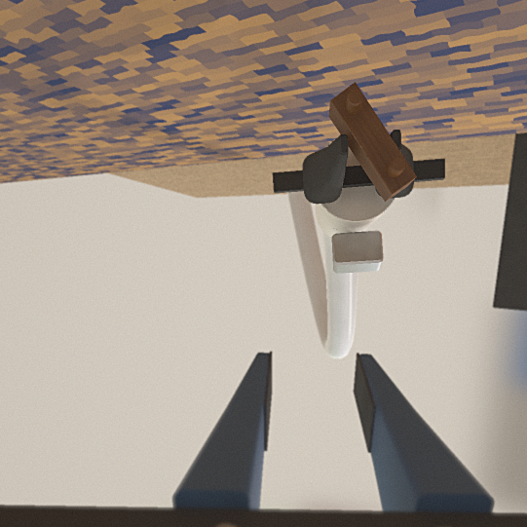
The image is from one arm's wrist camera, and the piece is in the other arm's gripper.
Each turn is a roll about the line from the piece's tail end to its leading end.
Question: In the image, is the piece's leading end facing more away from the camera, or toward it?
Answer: toward

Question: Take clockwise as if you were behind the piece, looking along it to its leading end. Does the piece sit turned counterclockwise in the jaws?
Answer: no

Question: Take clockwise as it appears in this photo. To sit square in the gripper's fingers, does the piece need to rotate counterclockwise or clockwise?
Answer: clockwise

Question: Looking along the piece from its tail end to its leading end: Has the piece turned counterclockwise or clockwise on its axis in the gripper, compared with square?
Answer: clockwise
